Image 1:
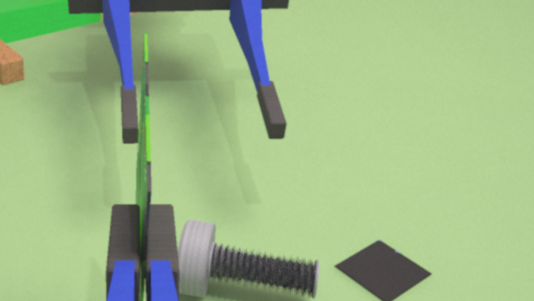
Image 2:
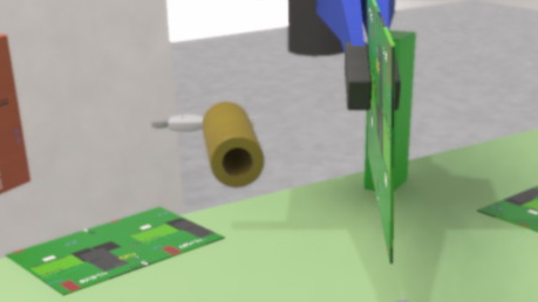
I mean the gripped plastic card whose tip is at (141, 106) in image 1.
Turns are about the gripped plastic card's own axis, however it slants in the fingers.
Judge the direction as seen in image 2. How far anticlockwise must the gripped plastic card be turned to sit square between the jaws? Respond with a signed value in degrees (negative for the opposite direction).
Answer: -3.1
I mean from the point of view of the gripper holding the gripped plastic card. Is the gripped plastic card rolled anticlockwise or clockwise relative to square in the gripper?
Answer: Clockwise
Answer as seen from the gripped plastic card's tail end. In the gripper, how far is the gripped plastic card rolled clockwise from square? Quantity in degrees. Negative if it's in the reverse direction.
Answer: 3.1
